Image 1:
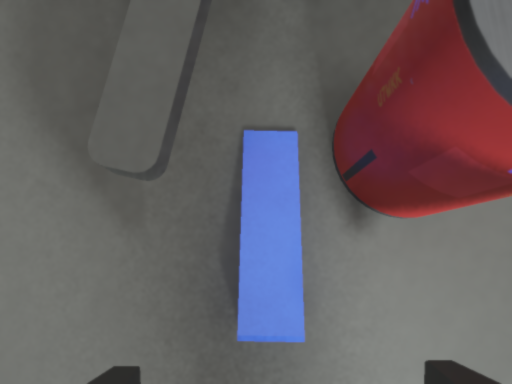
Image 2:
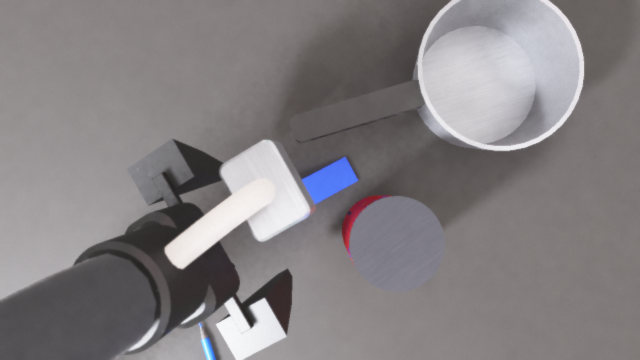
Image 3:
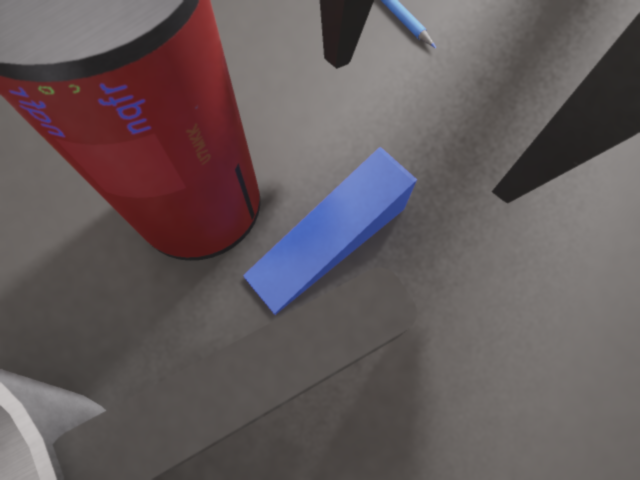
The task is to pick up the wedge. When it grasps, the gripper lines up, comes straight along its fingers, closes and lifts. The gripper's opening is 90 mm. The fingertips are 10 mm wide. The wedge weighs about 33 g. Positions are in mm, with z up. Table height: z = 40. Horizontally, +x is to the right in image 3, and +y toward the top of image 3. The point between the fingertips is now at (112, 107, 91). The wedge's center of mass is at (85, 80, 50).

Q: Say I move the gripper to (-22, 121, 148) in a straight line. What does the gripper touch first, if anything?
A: The can
